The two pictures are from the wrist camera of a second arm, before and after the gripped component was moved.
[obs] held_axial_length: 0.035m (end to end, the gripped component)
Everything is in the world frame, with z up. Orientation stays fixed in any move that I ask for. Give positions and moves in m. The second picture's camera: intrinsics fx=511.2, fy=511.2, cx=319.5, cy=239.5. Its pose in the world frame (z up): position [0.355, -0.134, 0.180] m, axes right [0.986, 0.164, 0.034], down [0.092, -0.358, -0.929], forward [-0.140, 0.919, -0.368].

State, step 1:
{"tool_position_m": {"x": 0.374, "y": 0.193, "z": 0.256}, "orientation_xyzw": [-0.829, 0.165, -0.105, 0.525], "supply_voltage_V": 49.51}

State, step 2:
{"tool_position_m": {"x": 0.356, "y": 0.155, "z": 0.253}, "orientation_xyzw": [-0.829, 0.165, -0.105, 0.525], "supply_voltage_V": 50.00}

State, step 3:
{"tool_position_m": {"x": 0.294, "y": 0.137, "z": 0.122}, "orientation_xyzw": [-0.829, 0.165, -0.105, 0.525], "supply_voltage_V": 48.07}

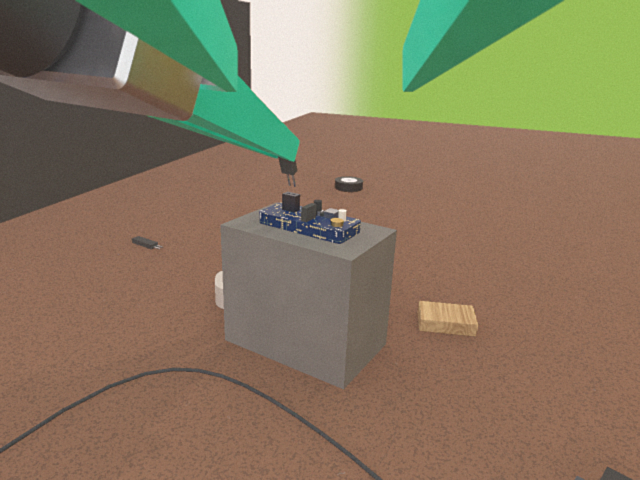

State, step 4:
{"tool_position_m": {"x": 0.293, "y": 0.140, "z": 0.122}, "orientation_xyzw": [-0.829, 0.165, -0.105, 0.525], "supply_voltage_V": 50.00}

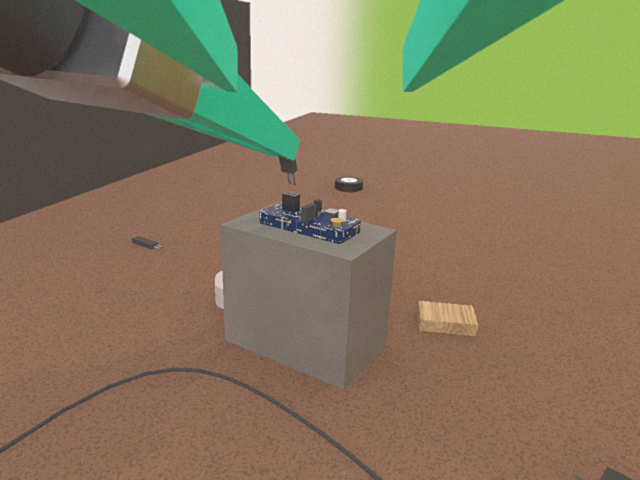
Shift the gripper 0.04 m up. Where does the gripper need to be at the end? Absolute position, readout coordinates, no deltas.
{"x": 0.293, "y": 0.140, "z": 0.162}

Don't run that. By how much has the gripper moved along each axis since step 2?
{"x": -0.063, "y": -0.015, "z": -0.131}

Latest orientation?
[-0.829, 0.165, -0.105, 0.525]

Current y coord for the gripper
0.140
